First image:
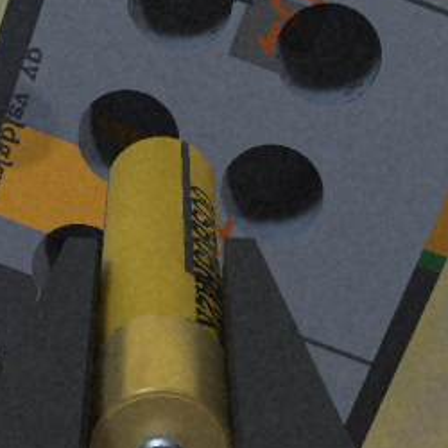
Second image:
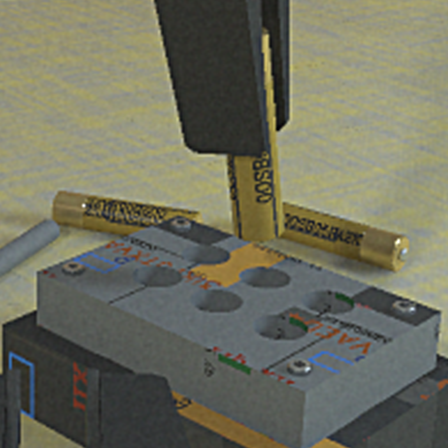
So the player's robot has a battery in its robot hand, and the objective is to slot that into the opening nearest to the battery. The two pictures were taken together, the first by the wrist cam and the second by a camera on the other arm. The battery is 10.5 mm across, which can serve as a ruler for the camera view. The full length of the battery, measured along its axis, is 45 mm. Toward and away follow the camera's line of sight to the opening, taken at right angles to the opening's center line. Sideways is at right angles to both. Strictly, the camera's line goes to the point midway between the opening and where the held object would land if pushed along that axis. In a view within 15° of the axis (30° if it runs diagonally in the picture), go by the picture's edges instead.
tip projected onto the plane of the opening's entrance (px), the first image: (175, 144)
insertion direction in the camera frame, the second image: [0.00, 0.94, 0.34]
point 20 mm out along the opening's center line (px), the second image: (270, 191)
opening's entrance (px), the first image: (128, 139)
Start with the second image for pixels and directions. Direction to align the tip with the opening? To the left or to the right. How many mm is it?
2 mm right
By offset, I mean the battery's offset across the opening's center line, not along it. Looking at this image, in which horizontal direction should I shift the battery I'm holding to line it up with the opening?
To the right.
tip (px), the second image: (258, 231)
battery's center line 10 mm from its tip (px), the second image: (255, 188)
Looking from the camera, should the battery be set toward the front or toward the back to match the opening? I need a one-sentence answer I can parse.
It should be set toward the back.
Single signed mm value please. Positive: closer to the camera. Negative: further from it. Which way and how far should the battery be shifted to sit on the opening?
-5
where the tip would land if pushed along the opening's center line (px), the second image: (255, 286)
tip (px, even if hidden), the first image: (160, 184)
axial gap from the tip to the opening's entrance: 13 mm
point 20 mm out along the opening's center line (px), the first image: (97, 204)
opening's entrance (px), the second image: (264, 277)
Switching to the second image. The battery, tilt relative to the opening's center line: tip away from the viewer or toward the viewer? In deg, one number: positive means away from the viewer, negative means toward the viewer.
5.3
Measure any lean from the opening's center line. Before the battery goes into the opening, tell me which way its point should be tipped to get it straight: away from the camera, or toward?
Toward
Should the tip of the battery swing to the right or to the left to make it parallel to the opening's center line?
left
